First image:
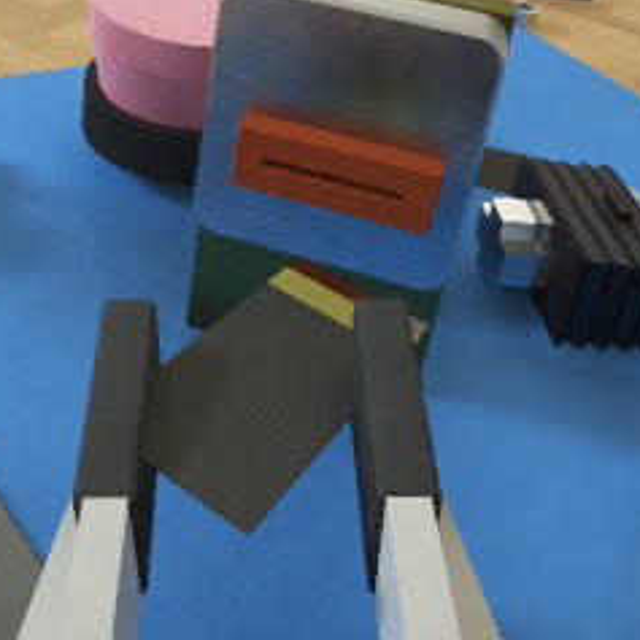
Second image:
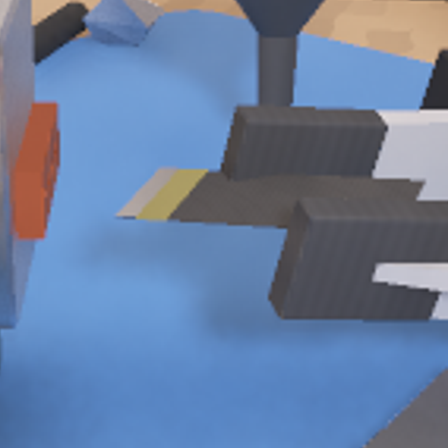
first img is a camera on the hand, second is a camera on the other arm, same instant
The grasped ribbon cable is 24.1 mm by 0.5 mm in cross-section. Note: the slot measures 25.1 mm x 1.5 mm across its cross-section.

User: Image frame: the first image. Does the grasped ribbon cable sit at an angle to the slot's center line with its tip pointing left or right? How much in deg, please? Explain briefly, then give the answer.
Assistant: Tip at (361, 291)
50 mm back along its center line: (171, 469)
If it were straight, that would be at (296, 562)
The difference has a component of 146.7 px left
At about 8.62 px/mm, that's 146.7 / 8.62 = 17.0 mm
Its rear end leans asin(17.0 / 50) = 20° that way, so its tip points right
Final answer: Right, 20°
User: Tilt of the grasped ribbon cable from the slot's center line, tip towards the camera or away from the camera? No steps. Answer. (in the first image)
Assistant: Away
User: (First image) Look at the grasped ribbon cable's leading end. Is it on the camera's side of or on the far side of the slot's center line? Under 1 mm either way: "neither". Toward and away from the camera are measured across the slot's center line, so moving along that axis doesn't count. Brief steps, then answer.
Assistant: The first image: tip at (361, 291), slot at (332, 180)
The second image: tip at (138, 191), slot at (52, 167)
Let g be the gap along the axis, d the offset away from the first image's camera, and s the offset to the right in the first image
s ≈ 9.7 mm
In the first image it looks 15.2 mm out along the axis: 0.54 g + 0.84 d - 0.04 s = 15.2
In the second image it looks 16.7 mm out along the axis: 1.0 g + 0.03 d + 0.08 s = 16.7
Solving: g = 15.7 mm, d = 8.5 mm
Final answer: Far side
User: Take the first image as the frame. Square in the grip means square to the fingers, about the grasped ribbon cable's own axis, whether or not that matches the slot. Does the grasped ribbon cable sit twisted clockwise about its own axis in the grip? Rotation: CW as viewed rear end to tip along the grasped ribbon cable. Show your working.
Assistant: Across its tip, its midline runs from (301, 259) to (425, 324)
Square in the fingers, that would run from (300, 272) to (427, 311)
So it's rolled about 12° clockwise
Final answer: Yes
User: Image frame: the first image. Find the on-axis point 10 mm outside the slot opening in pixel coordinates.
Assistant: (321, 211)
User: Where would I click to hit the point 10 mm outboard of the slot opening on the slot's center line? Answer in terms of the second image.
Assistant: (106, 166)
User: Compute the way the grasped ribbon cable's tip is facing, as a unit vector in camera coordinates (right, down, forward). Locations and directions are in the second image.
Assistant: [-0.88, -0.11, 0.47]
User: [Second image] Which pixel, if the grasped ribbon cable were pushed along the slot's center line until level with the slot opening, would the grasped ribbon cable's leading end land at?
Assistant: (57, 192)
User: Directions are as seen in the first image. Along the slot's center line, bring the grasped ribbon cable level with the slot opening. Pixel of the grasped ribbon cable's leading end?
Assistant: (374, 235)
